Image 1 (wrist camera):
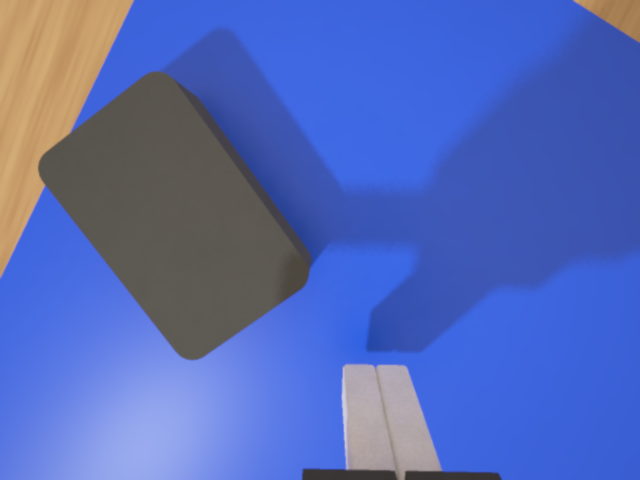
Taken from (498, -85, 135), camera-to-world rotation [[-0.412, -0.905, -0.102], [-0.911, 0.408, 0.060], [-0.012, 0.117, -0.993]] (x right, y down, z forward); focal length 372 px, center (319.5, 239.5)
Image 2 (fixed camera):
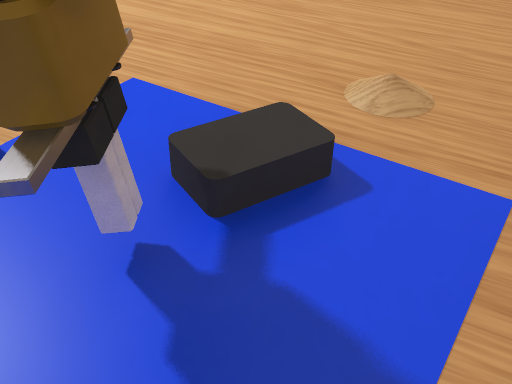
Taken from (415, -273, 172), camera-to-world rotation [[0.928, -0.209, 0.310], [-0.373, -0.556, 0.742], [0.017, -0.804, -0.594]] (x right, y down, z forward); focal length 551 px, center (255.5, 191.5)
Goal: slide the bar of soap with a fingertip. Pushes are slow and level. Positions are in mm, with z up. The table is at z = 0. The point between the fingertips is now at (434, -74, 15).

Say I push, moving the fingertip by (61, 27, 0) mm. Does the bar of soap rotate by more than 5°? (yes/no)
no

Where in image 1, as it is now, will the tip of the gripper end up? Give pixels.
(222, 252)
